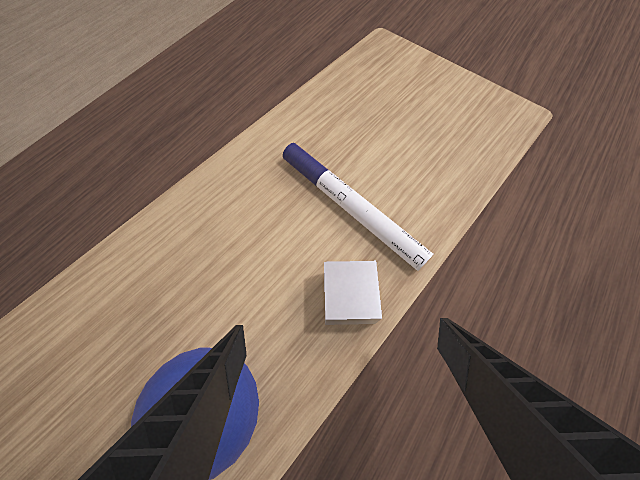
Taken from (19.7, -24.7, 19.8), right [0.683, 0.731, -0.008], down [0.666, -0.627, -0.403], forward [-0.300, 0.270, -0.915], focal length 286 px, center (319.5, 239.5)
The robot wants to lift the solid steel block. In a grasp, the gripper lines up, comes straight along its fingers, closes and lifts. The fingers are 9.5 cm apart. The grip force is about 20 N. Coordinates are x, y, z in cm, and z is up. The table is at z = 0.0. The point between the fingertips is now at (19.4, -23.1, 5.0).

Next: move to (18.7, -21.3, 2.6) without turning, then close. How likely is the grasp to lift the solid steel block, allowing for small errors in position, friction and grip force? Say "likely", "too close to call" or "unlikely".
too close to call

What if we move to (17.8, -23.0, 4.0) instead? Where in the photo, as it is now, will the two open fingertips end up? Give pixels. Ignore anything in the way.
(232, 316) and (408, 310)

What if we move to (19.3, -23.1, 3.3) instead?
(251, 340) and (424, 334)
